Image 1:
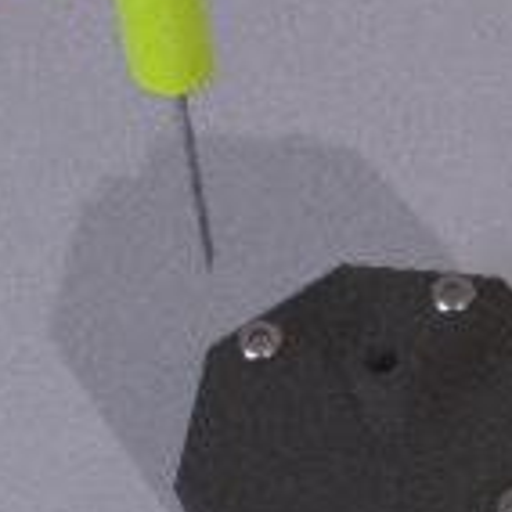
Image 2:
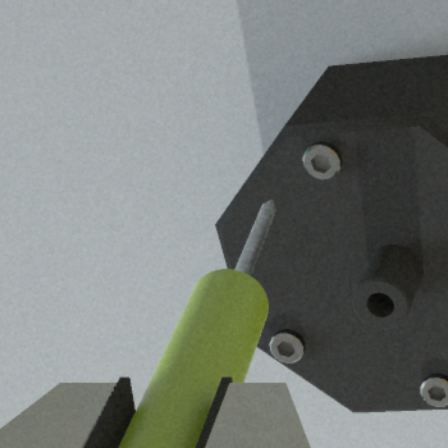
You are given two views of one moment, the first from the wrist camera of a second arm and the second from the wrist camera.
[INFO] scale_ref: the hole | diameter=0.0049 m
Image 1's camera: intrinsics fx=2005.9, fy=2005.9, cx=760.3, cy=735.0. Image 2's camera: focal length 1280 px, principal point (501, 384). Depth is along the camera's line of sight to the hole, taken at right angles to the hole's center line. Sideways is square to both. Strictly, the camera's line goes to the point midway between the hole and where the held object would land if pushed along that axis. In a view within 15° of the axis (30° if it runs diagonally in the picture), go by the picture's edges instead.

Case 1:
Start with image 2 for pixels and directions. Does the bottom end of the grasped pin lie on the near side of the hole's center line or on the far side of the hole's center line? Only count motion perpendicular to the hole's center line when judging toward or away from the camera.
Near side
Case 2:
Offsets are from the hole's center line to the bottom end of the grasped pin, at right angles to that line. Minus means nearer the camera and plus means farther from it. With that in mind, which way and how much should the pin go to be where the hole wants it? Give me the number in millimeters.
+11.5 mm
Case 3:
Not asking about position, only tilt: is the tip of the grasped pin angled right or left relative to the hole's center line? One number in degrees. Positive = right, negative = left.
-5
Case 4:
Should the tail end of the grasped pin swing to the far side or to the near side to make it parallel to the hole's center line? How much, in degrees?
Far side, 6 deg
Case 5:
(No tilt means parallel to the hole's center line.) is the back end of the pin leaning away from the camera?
no
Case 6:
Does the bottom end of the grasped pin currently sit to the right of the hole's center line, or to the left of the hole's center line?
Left
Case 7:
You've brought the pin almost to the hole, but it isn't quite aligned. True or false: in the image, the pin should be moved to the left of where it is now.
False
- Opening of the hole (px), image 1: (382, 359)
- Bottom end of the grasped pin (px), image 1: (208, 272)
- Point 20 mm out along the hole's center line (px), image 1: (358, 272)
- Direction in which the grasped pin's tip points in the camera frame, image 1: [-0.11, 0.51, 0.85]
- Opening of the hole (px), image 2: (380, 305)
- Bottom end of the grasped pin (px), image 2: (272, 200)
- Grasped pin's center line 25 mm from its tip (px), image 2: (245, 266)
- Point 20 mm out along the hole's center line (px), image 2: (353, 366)
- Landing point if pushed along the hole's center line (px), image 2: (282, 184)
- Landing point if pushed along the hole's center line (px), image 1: (218, 298)
